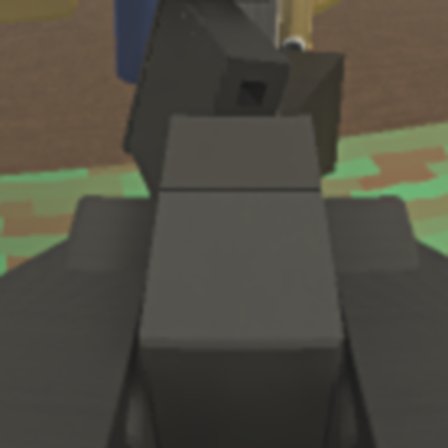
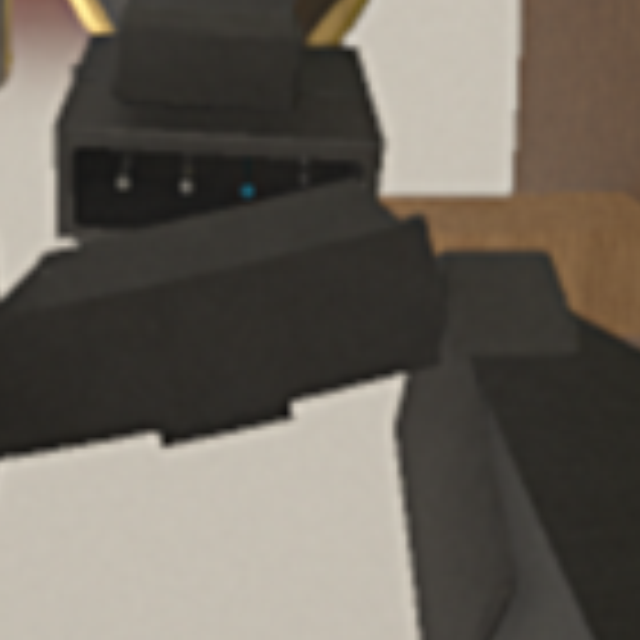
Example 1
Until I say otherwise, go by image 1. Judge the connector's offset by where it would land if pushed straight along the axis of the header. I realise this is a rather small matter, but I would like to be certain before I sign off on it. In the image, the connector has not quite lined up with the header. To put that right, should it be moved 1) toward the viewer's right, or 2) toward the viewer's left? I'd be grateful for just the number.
1
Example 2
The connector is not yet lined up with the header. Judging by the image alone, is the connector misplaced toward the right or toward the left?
Toward the left
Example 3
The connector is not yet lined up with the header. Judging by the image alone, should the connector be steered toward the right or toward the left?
Toward the right
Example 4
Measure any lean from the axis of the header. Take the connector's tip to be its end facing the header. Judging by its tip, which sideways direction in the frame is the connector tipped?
Right
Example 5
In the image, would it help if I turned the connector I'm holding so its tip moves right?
No
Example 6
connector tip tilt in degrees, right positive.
21
